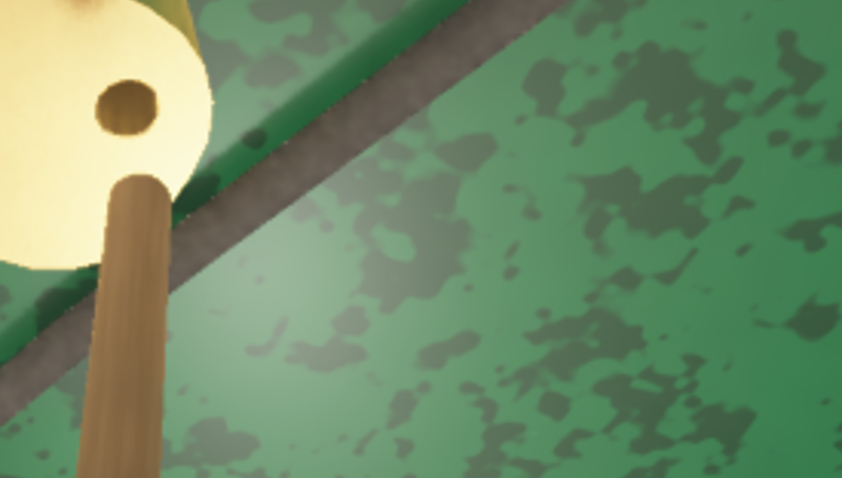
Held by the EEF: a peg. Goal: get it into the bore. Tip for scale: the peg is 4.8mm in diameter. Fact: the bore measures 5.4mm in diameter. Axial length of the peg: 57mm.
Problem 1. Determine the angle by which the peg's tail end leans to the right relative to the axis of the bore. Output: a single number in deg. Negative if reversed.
-6

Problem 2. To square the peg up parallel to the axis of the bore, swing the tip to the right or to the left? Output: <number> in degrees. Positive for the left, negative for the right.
6

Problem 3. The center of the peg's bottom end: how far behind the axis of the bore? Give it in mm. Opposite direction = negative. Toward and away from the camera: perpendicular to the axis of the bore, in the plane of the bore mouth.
-0.2
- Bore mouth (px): (127, 109)
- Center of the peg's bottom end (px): (139, 200)
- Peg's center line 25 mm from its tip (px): (122, 426)
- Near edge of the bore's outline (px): (124, 81)
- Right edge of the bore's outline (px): (158, 105)
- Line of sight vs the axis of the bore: 28°
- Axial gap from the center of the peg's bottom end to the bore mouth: 15.0 mm
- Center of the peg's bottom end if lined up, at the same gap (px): (139, 202)
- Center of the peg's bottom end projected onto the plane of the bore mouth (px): (127, 107)
